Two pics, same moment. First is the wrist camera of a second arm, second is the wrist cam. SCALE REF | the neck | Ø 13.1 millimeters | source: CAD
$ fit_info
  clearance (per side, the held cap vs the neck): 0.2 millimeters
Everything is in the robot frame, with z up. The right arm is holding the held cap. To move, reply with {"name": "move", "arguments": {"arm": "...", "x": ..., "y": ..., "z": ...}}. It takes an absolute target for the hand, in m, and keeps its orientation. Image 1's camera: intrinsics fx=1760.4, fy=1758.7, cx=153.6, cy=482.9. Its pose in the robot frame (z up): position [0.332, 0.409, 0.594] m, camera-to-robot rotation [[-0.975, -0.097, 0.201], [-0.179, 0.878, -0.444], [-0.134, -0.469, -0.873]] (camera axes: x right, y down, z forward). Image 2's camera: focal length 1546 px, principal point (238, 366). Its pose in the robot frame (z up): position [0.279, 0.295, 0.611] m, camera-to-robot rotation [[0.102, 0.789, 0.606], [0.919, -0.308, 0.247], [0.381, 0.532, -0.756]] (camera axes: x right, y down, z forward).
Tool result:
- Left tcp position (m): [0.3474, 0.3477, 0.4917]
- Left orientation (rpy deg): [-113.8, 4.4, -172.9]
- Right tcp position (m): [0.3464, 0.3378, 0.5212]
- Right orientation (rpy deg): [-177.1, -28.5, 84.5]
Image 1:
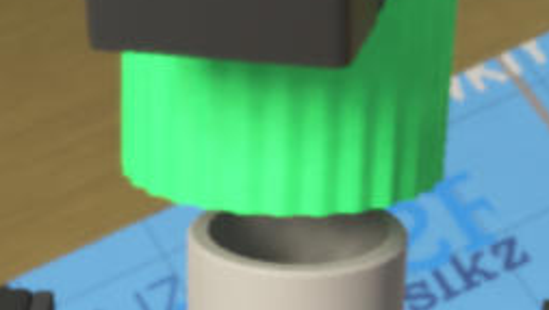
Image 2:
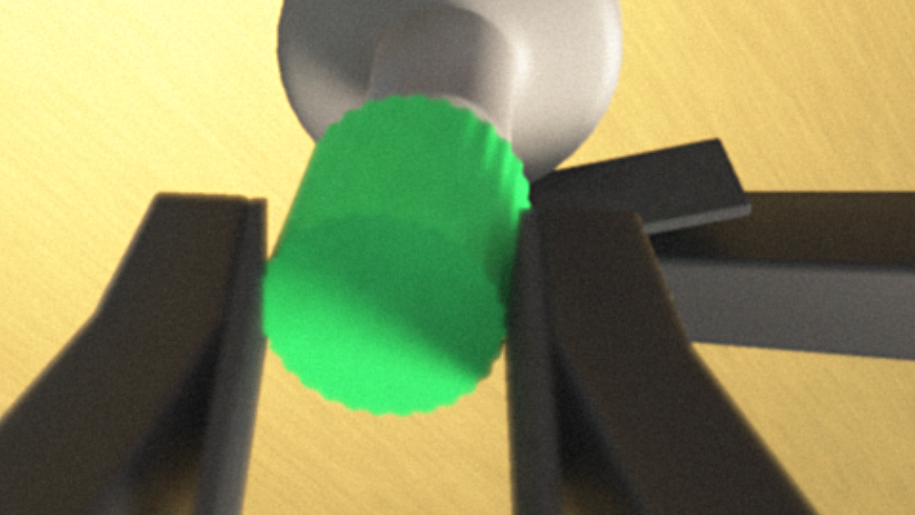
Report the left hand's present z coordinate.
0.4917 m
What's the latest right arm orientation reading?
[-177.1, -28.5, 84.5]
